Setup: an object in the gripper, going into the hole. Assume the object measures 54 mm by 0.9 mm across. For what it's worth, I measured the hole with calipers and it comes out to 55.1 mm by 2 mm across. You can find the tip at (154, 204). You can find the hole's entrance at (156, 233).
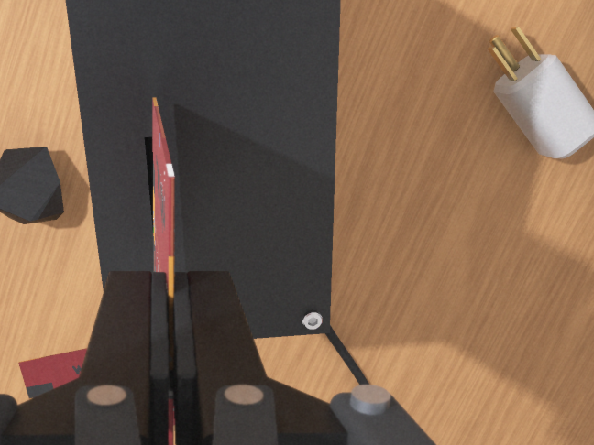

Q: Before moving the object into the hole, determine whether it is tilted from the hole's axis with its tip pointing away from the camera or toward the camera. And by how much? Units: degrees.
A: 6.5° away
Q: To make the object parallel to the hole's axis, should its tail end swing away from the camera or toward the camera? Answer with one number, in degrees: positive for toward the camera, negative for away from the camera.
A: -6.5
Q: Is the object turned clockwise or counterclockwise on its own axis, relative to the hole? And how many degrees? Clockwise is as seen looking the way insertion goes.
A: 4.5° clockwise
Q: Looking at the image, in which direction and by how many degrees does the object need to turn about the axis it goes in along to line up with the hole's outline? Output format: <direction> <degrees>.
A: counterclockwise 4.5
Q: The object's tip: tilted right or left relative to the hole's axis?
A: Left
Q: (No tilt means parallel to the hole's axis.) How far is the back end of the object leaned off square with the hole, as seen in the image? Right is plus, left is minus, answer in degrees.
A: 1.7°
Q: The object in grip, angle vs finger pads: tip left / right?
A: Left
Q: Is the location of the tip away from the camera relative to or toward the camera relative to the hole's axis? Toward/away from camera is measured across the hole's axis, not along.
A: Toward
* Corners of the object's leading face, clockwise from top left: (152, 103), (156, 103), (157, 295), (153, 295)
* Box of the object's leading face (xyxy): [152, 103, 157, 295]
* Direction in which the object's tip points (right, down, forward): [-0.06, -0.41, 0.91]
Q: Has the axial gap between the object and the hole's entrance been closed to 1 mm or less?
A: No
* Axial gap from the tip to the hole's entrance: 10 mm
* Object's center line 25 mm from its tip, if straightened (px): (155, 243)
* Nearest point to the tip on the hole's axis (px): (157, 249)
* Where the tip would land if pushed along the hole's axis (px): (154, 190)
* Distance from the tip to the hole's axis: 13 mm
